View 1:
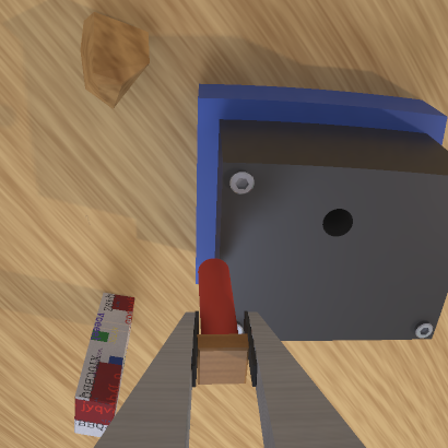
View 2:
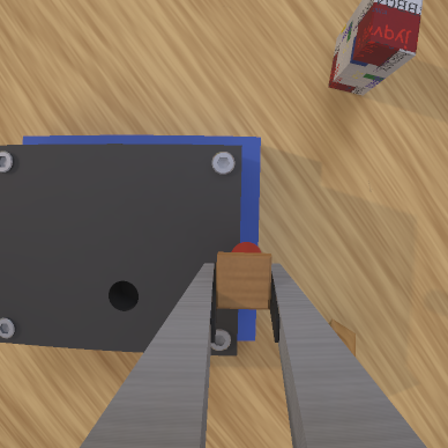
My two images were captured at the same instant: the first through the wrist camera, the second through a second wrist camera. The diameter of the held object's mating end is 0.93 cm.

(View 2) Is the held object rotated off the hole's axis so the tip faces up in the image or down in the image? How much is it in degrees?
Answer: Up, 1°

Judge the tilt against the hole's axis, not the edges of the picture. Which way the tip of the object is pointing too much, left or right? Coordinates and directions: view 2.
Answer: It points too much to the right.

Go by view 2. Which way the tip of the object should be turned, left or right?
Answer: It should be turned to the left.

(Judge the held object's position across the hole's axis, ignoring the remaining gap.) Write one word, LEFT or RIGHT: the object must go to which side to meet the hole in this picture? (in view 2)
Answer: LEFT

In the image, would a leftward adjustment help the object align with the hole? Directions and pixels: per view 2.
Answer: Yes

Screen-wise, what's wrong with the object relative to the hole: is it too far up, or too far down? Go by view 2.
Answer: It's too far up on the screen.

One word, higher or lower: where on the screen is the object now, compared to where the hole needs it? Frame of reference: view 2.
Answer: higher
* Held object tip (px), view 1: x=213, y=271
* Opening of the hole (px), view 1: x=337, y=222
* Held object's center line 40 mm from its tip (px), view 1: x=222, y=363
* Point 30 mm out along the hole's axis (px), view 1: x=363, y=277
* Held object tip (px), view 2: x=246, y=257
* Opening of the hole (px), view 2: x=123, y=296
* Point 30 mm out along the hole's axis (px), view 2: x=99, y=318
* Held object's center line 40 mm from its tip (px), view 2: x=243, y=281
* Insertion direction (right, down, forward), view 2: [0.01, -0.06, 1.00]
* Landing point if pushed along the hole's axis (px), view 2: x=245, y=255
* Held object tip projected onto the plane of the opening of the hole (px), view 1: x=213, y=259
